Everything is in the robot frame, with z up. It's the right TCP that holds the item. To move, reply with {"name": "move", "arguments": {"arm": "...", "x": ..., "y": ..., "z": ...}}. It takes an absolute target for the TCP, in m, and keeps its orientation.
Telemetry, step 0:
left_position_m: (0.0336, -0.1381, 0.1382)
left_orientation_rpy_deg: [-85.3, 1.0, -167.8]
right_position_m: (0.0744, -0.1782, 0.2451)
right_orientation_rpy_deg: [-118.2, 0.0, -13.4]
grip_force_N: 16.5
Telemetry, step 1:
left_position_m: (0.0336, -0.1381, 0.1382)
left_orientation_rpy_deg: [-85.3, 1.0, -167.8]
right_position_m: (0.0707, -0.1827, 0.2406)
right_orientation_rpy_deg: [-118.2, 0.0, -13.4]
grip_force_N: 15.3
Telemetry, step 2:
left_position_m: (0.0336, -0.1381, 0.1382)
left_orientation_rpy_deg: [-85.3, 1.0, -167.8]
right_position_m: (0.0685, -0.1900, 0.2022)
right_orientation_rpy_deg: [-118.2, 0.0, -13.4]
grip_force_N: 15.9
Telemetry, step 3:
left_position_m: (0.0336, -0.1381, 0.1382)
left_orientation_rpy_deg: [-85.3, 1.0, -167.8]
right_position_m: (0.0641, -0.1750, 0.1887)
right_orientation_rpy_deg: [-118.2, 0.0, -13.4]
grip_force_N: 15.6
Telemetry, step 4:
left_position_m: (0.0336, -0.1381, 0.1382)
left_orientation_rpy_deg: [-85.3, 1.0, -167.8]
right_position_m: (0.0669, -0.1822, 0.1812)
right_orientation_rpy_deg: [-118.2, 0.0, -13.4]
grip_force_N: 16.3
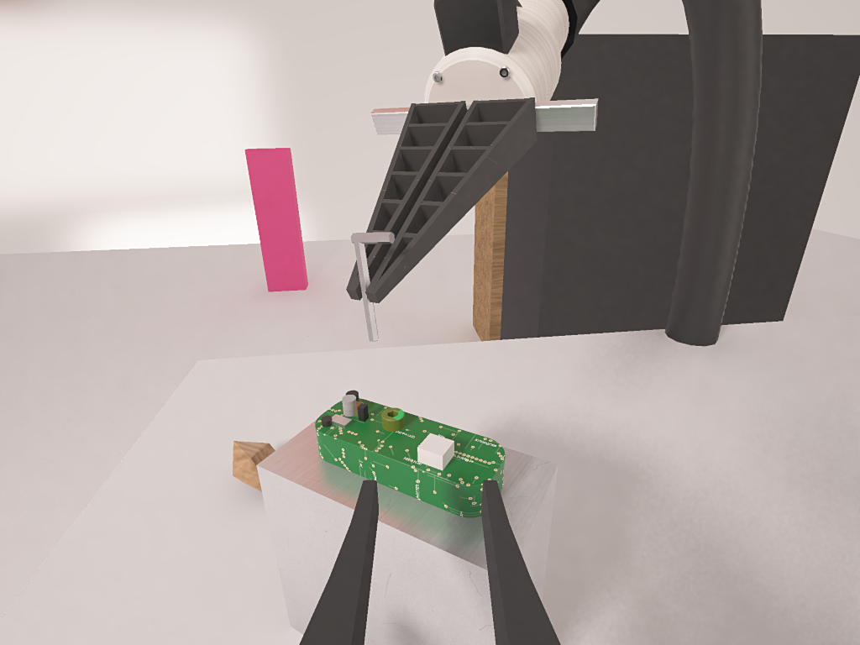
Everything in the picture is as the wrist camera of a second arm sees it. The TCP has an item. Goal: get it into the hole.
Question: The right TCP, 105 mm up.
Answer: {"name": "move", "arguments": {"arm": "right", "x": 0.0669, "y": -0.1822, "z": 0.2862}}
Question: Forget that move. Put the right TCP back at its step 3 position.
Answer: {"name": "move", "arguments": {"arm": "right", "x": 0.0641, "y": -0.1750, "z": 0.1887}}
